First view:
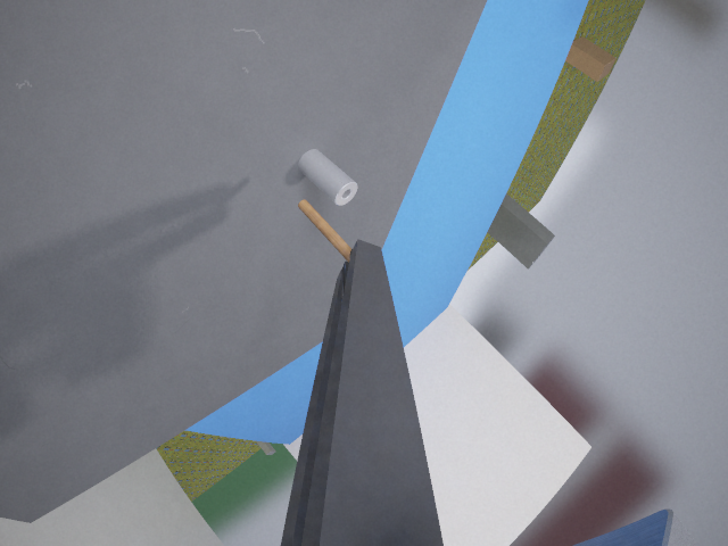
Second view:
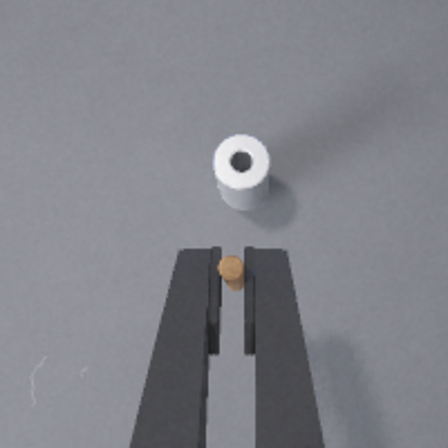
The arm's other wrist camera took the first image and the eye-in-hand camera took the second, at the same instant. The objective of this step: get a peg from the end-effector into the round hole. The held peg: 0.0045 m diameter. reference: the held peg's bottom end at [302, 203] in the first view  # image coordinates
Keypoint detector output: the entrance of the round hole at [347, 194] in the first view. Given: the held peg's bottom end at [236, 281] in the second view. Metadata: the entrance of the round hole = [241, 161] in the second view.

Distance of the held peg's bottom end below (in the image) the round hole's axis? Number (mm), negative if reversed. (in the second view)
30
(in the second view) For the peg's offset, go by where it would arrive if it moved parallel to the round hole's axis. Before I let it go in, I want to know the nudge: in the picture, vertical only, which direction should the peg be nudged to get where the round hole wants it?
Up
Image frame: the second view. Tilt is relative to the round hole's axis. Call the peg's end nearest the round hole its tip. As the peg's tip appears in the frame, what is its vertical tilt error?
Tip tilted up
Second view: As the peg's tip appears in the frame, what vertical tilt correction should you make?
Tip tilted down
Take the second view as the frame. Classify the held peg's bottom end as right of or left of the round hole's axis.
Left
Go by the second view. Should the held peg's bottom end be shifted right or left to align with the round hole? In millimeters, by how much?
Right, 1 mm
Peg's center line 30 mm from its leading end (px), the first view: [345, 250]
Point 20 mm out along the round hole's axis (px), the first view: [375, 219]
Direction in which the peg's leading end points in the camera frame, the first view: [-0.64, -0.69, 0.34]
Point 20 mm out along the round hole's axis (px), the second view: [239, 139]
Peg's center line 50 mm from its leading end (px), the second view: [231, 267]
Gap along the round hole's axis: 1 mm
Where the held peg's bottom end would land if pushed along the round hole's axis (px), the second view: [236, 282]
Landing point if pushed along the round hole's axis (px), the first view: [300, 201]
